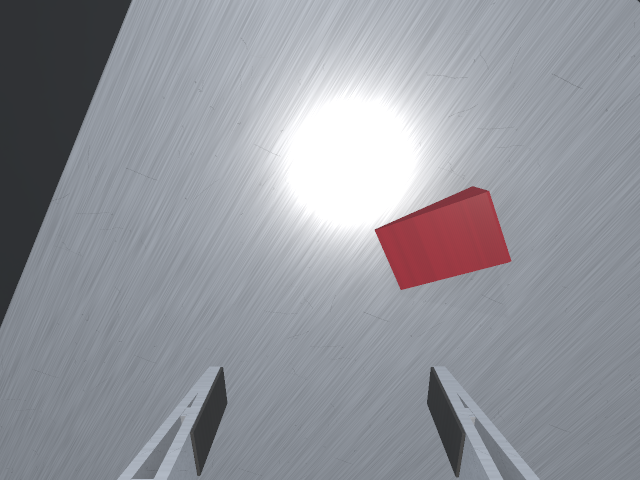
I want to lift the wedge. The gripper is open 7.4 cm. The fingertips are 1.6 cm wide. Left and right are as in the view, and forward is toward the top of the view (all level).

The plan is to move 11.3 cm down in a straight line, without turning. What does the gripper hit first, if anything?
Nothing
